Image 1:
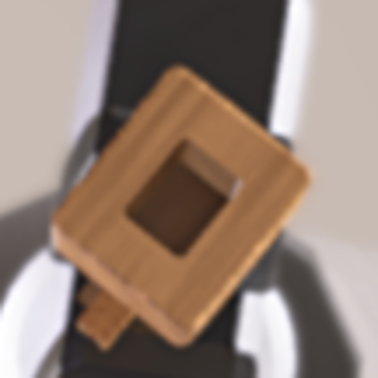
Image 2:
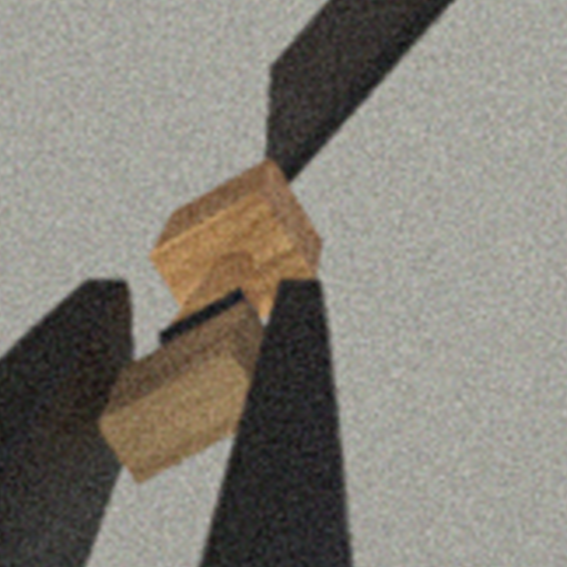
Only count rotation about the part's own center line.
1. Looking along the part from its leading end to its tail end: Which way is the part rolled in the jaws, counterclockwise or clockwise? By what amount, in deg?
Clockwise, 30°
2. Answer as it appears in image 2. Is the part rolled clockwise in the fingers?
No
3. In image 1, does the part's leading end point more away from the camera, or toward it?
Toward
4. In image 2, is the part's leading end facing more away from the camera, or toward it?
Away
